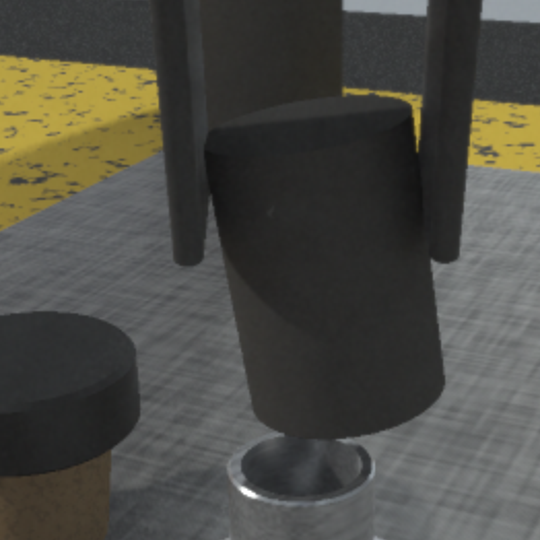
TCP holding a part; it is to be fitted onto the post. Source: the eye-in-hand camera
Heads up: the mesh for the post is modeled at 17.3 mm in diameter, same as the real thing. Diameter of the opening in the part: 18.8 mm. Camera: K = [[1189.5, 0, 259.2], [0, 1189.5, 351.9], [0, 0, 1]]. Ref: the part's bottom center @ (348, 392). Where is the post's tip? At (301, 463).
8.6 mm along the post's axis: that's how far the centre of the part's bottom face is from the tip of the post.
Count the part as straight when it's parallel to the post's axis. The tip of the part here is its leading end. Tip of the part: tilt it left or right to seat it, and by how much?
Left by 8°

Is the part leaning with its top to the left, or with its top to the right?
Top to the left

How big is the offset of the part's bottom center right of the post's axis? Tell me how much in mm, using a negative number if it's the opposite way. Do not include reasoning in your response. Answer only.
5

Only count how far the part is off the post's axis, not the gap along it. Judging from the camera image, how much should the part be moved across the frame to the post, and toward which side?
5 mm toward the left

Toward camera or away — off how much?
1 mm away from the camera.

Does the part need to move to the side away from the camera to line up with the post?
No

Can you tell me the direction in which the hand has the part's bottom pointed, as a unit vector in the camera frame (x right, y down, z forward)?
[0.17, 0.90, 0.40]

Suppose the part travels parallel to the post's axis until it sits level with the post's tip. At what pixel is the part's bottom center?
(347, 457)

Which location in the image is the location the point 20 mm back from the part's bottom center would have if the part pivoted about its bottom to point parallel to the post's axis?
(349, 226)

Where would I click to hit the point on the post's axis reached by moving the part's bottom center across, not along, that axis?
(300, 398)
